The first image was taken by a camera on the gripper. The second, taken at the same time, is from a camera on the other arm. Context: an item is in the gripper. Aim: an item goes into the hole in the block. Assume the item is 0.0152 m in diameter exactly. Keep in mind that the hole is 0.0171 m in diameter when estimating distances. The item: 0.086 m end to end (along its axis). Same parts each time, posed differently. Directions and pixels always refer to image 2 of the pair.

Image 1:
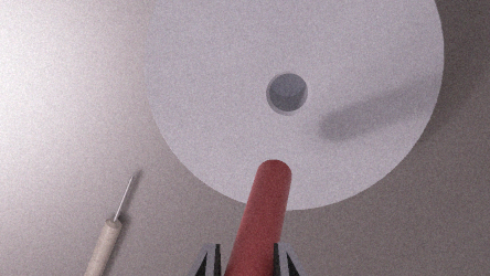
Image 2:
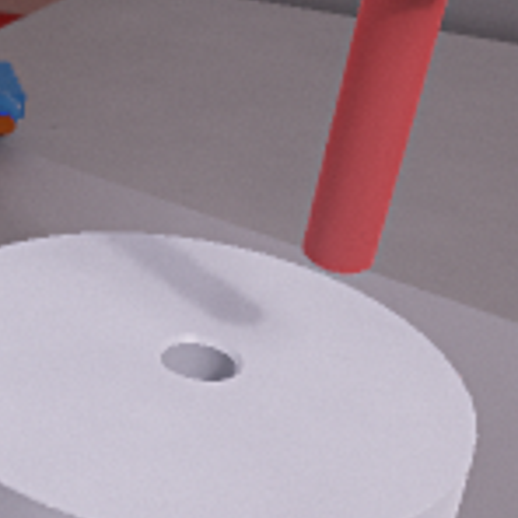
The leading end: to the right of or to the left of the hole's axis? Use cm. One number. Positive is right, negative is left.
+2.51

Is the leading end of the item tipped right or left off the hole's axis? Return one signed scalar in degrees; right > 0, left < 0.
-2

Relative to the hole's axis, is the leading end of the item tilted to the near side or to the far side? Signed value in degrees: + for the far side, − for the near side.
+6
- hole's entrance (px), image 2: (199, 357)
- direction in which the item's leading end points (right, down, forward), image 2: [-0.06, 0.86, 0.50]

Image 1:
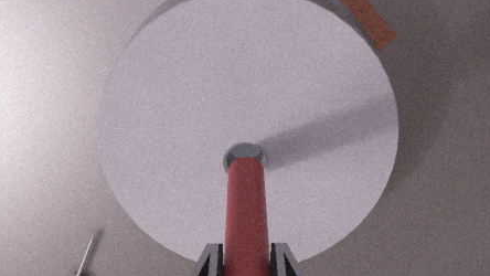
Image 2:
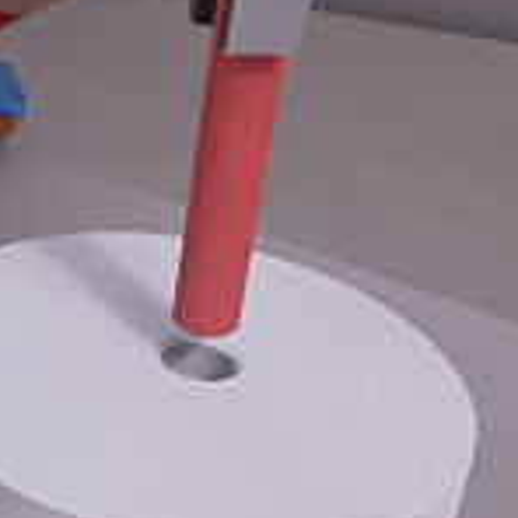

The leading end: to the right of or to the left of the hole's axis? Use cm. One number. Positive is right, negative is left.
0.00

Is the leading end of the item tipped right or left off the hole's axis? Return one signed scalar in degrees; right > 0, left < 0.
0

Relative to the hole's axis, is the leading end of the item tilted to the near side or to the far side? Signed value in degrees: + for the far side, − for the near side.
0

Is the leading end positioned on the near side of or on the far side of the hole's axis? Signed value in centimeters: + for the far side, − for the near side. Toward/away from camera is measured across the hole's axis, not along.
0.00
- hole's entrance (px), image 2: (199, 357)
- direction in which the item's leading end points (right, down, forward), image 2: [-0.06, 0.92, 0.39]
